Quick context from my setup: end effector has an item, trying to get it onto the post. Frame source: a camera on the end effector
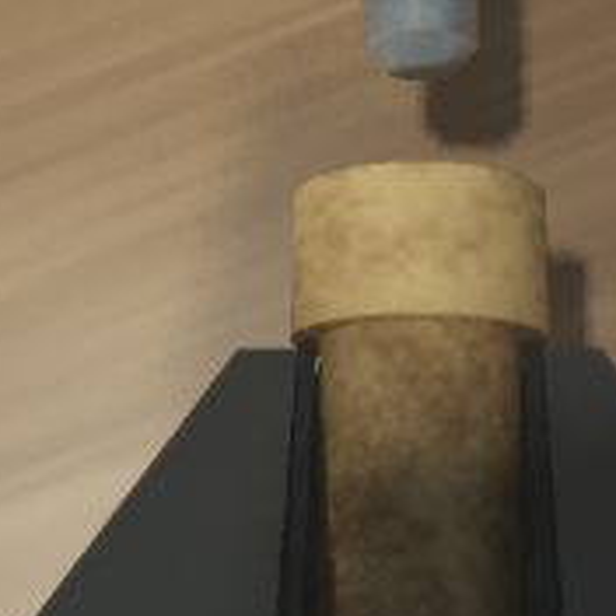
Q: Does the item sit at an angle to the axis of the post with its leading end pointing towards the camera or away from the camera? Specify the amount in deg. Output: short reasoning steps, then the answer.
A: If it were straight, the item would be seen about 79° from end-on
It's seen about 74° from end-on
Its rear end leans 79 - 74 = 5° towards the camera, so its leading end points away from the camera
=> away, 5°
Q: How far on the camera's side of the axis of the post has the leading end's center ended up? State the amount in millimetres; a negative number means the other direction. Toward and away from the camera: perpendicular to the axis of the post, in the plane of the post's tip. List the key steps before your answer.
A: Leading end at (420, 194), post at (419, 72)
Gap along the axis ≈ 8.9 mm
Pushed straight on, it lands at (420, 64)
Its miss has a component of 8.5 px towards the camera
Scale that way ≈ 3.71 px/mm
Offset = 8.5 / 3.71 = 2.3 mm
=> 2.3
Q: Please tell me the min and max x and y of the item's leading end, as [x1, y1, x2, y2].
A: [294, 158, 545, 226]
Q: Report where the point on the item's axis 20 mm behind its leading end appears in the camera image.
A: (420, 501)
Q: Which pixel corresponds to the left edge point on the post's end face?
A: (387, 72)
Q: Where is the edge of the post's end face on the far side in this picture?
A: (419, 80)
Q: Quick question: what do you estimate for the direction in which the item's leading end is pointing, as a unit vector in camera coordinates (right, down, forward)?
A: [0.00, -0.94, 0.34]
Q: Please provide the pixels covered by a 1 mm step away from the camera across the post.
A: 3.7
